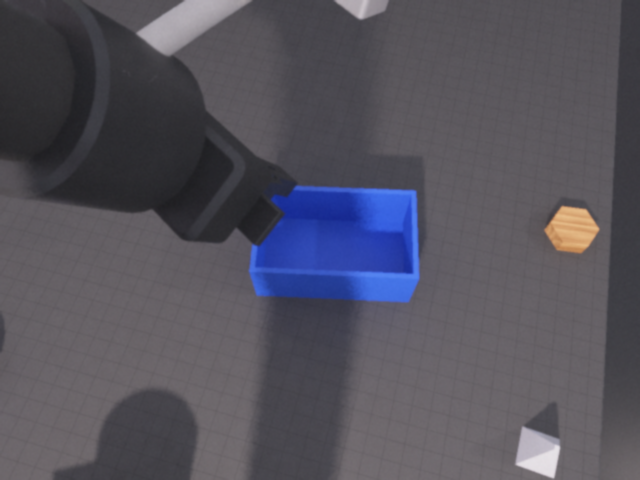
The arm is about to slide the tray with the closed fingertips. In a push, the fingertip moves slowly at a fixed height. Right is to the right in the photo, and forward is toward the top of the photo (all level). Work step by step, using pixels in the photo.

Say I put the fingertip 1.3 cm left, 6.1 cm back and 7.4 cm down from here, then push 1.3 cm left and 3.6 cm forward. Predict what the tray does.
Center of mass: (334, 247)
Path: (270, 297) to (256, 256)
Looking along the push, its line passes 6.8 cm left of the center of mass.
Pushing on the left turns it clockwise.
Answer: It slides, and turns clockwise by about 15° (seen from above).
